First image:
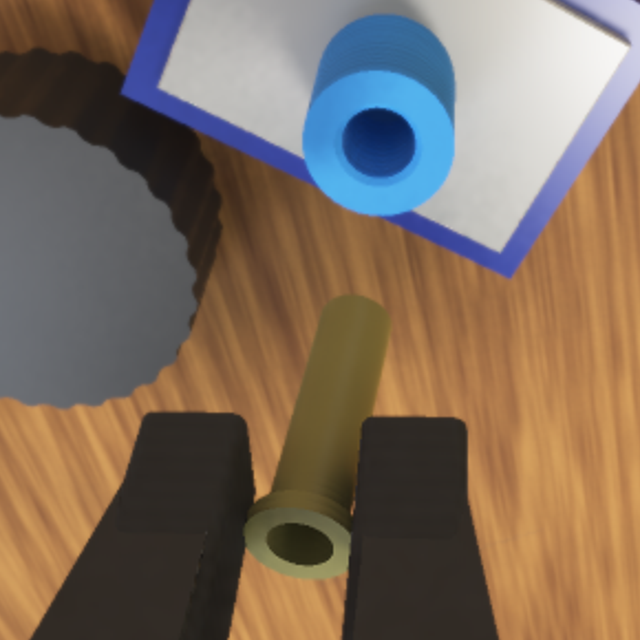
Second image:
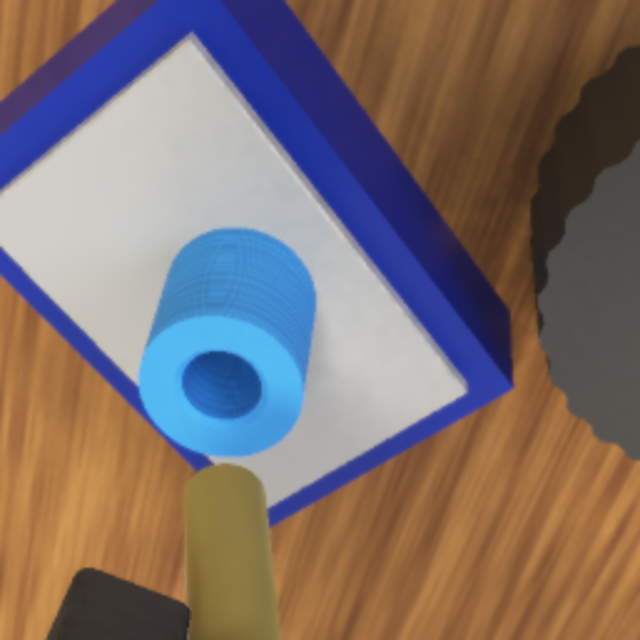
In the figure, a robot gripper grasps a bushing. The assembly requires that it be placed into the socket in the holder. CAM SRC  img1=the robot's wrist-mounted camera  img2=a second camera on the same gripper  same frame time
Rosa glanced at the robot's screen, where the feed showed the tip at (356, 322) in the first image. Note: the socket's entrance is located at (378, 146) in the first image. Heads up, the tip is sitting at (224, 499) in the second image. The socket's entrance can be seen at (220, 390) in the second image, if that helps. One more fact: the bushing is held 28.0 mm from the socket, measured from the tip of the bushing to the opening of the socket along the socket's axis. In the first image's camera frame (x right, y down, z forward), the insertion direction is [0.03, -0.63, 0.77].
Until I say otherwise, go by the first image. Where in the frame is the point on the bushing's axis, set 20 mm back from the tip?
(321, 458)
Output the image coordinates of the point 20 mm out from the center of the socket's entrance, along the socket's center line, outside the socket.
(368, 223)
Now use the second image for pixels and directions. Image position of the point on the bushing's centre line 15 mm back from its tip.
(230, 593)
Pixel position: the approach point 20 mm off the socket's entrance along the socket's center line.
(196, 499)
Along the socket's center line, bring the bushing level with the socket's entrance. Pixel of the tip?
(256, 340)
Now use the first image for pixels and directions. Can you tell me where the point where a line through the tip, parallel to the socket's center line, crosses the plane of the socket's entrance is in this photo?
(371, 204)
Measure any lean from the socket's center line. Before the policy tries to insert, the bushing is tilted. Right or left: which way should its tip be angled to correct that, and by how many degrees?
Left, 5 degrees
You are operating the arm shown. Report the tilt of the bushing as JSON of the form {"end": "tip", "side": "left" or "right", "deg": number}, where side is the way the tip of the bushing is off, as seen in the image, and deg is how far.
{"end": "tip", "side": "right", "deg": 5}
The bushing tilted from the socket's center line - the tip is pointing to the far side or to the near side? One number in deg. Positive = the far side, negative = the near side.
-10
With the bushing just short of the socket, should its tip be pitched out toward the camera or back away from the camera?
Back away from the camera
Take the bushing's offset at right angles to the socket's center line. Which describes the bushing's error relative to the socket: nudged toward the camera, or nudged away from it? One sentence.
It's nudged away from the camera.
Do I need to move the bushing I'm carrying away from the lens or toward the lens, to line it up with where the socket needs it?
I need to move it toward the lens.
